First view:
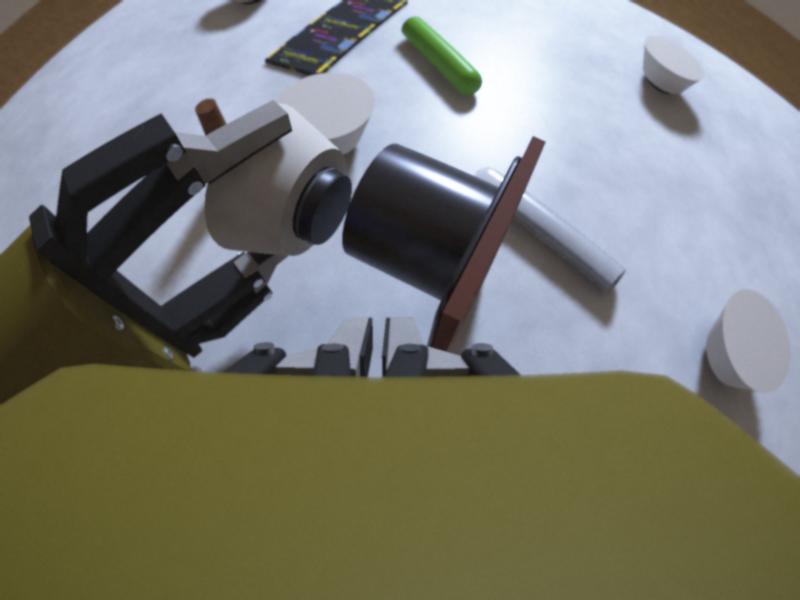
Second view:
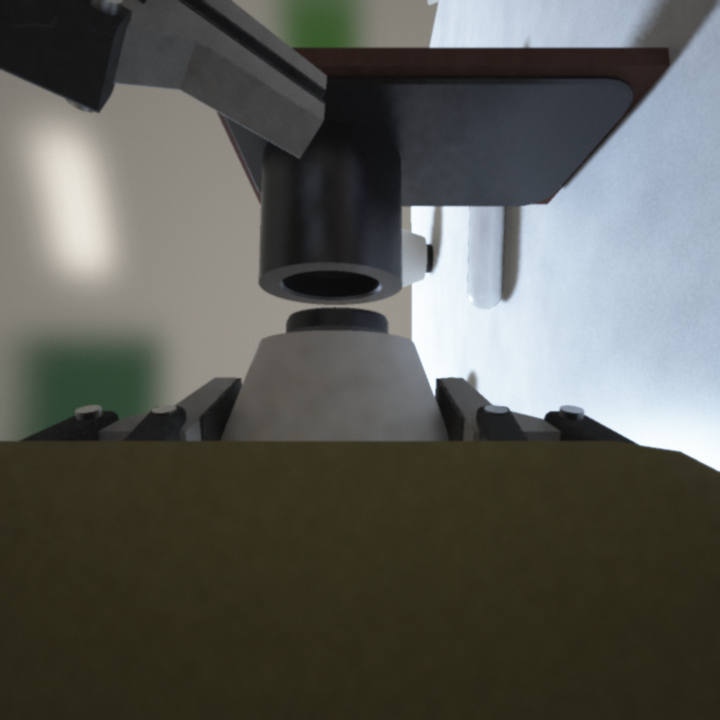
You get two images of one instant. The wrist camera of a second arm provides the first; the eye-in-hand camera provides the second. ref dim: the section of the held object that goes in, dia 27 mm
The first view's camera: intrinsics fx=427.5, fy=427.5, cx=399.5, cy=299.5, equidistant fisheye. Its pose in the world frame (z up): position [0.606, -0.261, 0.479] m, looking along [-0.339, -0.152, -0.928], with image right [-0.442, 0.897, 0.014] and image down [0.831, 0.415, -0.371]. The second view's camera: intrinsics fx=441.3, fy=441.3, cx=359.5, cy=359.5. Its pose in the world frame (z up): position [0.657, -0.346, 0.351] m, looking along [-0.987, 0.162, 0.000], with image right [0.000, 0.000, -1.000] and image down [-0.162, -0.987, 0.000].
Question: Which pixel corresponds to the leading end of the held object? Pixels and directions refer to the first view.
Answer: (332, 210)
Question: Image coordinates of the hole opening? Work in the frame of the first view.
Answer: (374, 200)
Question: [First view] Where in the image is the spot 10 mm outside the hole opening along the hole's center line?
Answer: (349, 189)
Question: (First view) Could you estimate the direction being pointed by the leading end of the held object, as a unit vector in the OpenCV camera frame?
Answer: [0.88, 0.44, -0.16]
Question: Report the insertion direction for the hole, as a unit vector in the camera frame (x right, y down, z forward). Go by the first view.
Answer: [0.88, 0.44, -0.16]
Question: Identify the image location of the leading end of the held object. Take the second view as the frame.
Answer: (337, 319)
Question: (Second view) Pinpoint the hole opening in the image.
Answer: (331, 287)
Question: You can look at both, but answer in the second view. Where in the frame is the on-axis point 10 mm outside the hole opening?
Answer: (331, 320)
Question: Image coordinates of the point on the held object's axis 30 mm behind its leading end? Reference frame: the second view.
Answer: (337, 433)
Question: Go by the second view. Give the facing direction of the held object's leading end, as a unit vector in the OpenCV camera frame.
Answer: [0.00, -0.99, 0.13]
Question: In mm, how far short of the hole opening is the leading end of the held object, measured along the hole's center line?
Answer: 11 mm
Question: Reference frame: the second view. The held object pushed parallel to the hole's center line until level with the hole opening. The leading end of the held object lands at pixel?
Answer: (338, 277)
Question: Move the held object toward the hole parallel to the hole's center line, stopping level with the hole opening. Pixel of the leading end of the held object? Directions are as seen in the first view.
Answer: (361, 224)
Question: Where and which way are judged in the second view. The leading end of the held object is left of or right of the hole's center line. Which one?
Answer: right
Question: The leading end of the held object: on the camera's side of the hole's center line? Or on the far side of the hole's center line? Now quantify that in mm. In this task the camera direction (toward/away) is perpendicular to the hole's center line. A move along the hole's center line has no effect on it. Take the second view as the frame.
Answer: camera's side, 9 mm
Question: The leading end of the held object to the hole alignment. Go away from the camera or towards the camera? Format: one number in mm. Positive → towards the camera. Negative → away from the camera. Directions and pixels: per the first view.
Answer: -2
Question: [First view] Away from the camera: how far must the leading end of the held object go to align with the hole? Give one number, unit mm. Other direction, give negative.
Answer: +2
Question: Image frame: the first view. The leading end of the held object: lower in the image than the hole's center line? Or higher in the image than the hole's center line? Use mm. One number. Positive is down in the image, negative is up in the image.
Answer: +9
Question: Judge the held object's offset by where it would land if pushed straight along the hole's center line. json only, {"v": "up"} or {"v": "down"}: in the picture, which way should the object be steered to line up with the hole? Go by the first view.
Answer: {"v": "up"}
